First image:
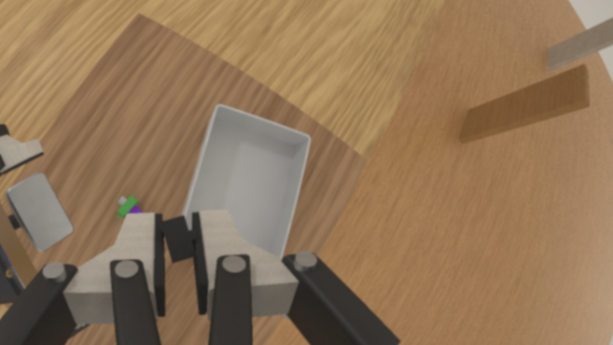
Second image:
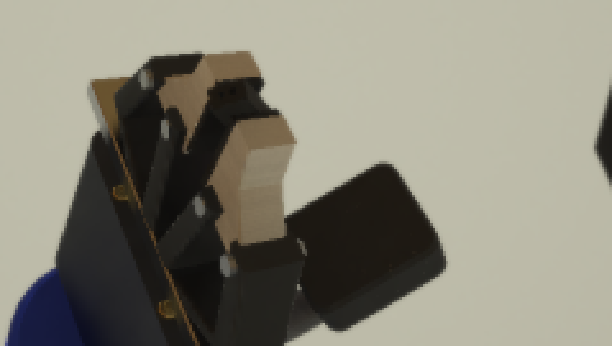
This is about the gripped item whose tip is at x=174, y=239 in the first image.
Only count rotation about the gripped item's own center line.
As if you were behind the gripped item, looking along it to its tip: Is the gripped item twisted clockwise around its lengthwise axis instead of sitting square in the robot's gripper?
no
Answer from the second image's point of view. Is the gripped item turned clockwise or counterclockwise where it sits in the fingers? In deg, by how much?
14° clockwise
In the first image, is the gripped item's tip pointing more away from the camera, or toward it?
away
